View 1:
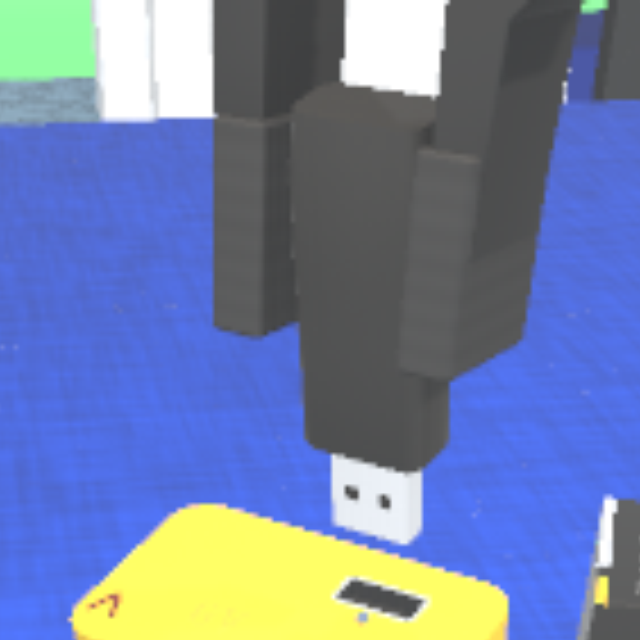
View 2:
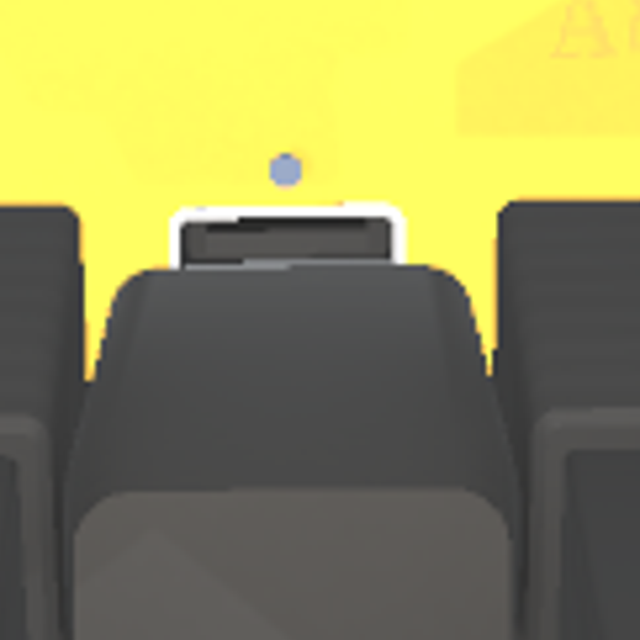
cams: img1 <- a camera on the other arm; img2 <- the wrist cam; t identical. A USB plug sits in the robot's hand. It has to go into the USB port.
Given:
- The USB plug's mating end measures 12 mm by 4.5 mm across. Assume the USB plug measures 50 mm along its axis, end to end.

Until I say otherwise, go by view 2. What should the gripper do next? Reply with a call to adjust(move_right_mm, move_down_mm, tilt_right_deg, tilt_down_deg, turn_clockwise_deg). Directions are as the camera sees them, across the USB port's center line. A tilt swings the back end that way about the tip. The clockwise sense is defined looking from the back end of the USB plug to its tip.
adjust(-0.2, 0.2, 0, 0, -1)
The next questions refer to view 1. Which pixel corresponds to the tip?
(377, 527)
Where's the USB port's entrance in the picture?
(380, 598)
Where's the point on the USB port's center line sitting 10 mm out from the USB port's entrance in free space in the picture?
(379, 536)
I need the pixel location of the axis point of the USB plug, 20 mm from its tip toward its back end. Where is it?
(375, 382)
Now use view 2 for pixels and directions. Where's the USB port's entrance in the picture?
(287, 259)
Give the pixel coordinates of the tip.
(291, 301)
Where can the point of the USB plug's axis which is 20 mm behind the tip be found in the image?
(291, 396)
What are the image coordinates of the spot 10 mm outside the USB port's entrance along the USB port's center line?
(287, 298)
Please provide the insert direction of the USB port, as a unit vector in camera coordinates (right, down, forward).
[-0.03, -0.23, 0.97]
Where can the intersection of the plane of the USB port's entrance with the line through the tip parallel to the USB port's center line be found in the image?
(291, 256)
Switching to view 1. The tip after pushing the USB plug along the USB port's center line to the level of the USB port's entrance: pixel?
(378, 599)
